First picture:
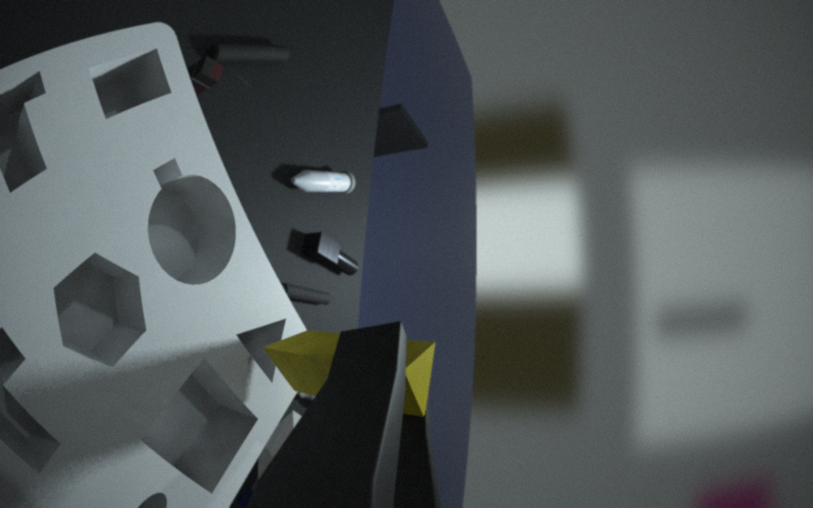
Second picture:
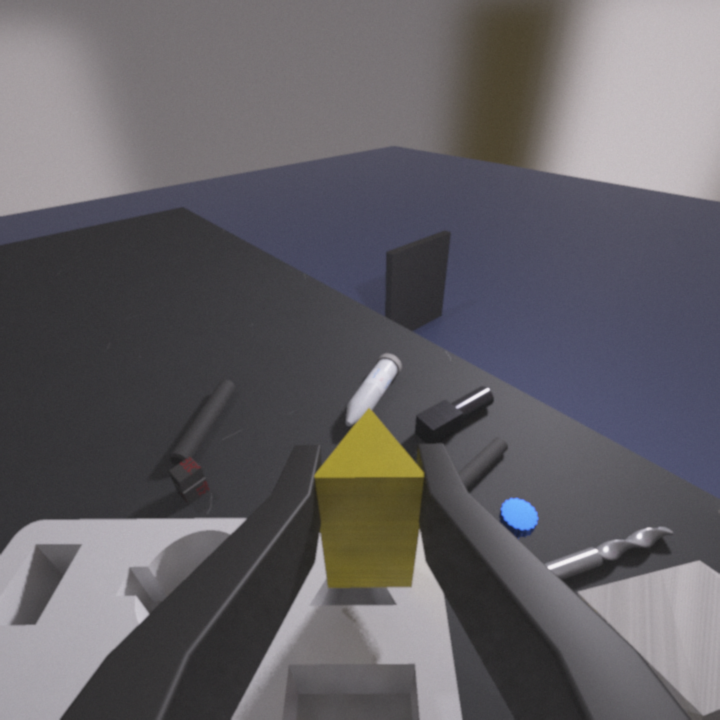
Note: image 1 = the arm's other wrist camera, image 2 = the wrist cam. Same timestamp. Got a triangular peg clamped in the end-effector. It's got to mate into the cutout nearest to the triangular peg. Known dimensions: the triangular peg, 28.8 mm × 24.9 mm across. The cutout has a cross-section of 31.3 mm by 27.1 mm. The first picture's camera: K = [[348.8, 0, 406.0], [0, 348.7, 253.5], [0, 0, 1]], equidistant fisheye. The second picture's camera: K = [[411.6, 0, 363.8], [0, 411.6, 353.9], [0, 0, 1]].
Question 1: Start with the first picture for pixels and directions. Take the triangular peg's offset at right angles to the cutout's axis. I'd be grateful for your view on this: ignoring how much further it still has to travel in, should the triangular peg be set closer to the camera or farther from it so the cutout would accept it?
closer
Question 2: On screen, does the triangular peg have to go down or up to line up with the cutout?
Up
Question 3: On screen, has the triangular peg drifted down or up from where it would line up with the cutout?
Down
